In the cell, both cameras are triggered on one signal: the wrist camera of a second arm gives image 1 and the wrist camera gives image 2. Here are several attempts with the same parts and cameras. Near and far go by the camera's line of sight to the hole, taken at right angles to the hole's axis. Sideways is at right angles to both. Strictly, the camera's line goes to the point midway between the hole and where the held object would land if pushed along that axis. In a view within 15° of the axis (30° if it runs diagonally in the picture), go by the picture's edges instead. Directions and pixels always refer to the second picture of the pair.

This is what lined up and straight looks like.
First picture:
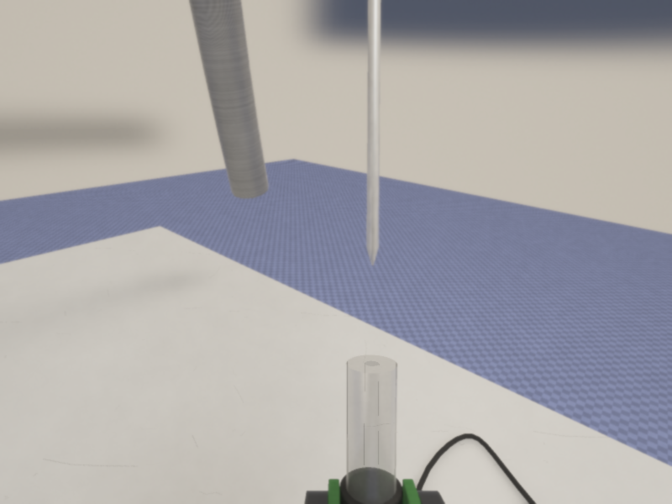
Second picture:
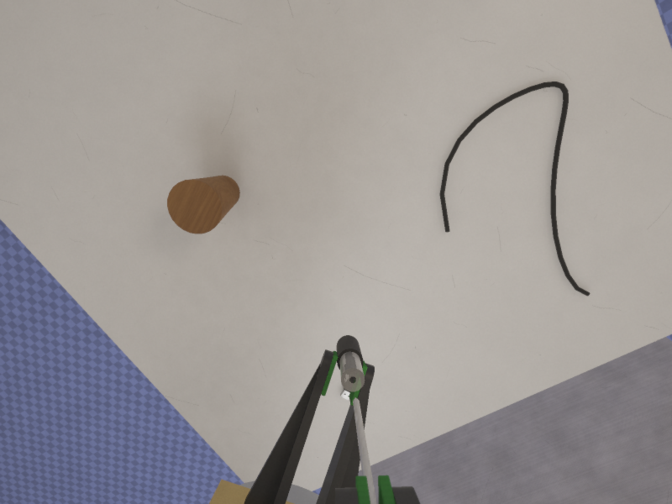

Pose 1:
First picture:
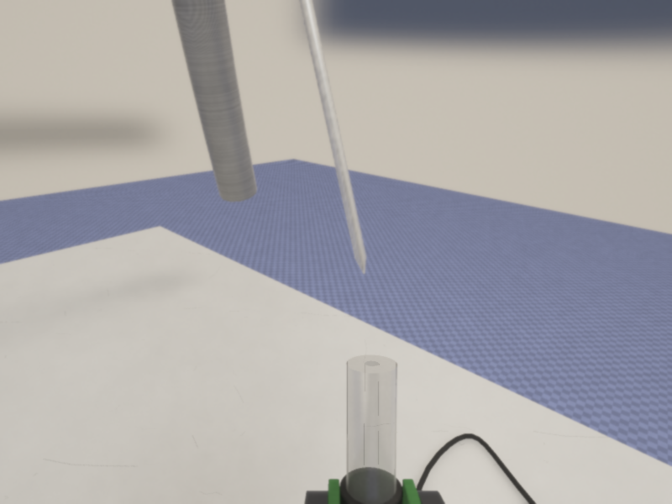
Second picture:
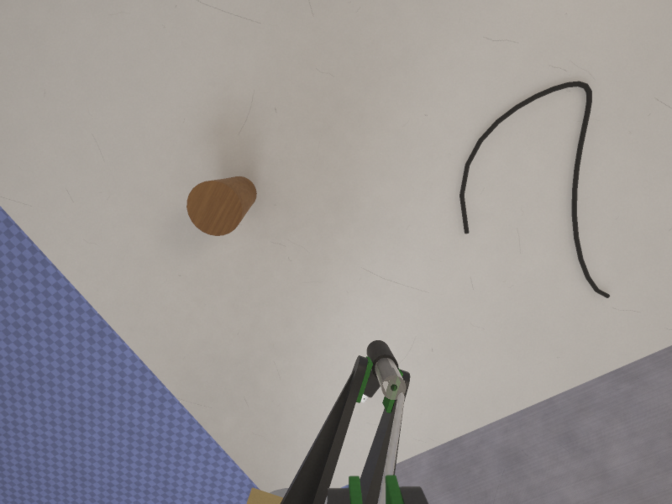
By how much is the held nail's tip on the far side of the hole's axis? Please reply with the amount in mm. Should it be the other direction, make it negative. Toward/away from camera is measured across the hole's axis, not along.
-4
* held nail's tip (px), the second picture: (401, 392)
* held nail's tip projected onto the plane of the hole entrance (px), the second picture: (394, 376)
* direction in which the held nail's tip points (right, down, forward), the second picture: [0.24, -0.05, 0.97]

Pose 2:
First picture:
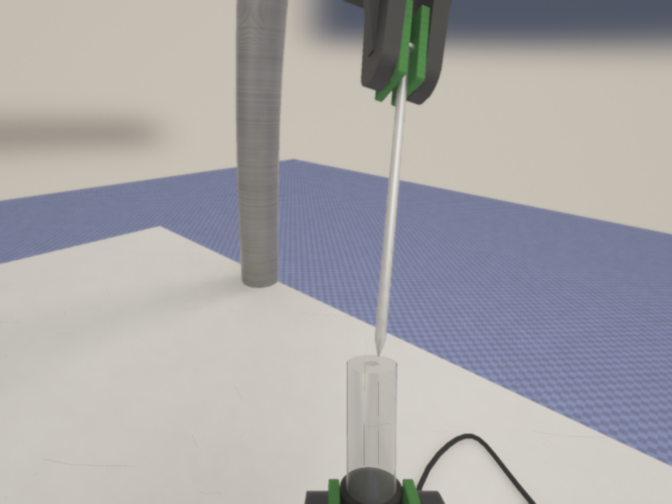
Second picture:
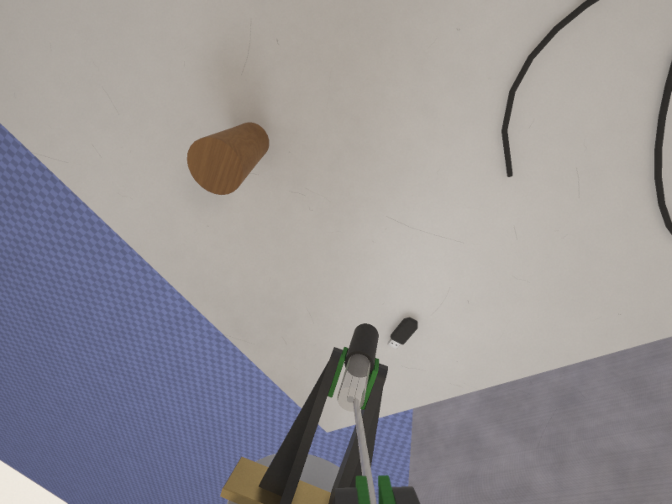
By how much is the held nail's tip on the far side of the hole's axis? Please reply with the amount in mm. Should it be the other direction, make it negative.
-2
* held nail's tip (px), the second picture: (355, 398)
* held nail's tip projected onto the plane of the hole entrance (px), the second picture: (355, 396)
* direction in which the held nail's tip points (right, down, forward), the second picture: [-0.01, -0.01, 1.00]

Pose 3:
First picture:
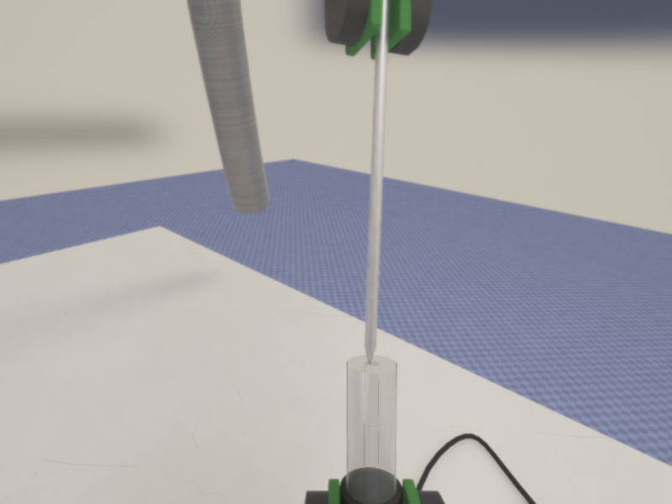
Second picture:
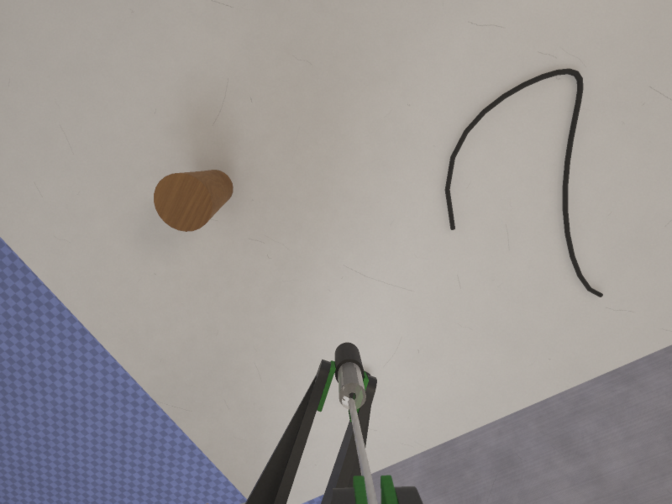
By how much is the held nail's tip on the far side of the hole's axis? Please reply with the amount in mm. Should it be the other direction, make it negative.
0
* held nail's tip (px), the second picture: (350, 398)
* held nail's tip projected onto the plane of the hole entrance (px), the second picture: (350, 397)
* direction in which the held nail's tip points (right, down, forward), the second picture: [-0.04, -0.01, 1.00]

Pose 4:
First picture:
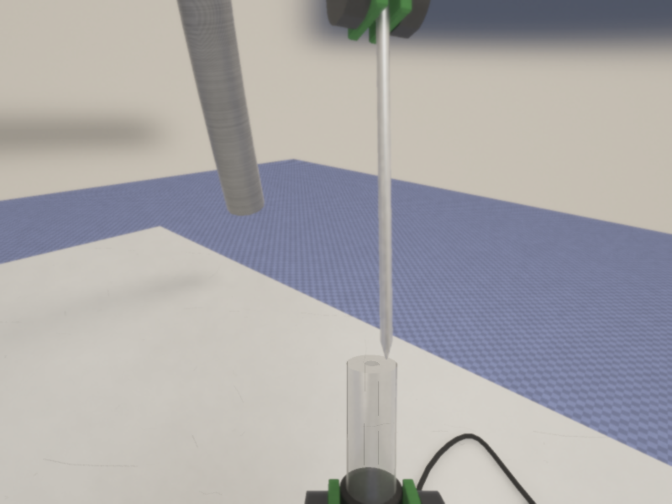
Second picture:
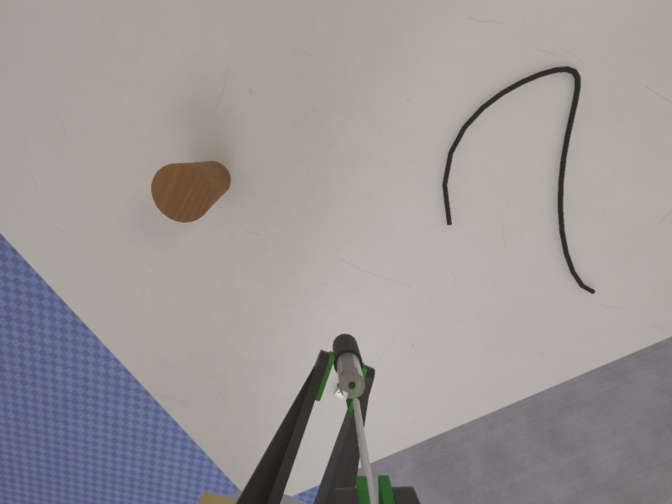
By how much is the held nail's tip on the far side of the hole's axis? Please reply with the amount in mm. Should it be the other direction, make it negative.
+4
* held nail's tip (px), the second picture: (355, 398)
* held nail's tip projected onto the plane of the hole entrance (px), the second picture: (355, 395)
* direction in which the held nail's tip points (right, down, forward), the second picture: [-0.01, -0.01, 1.00]
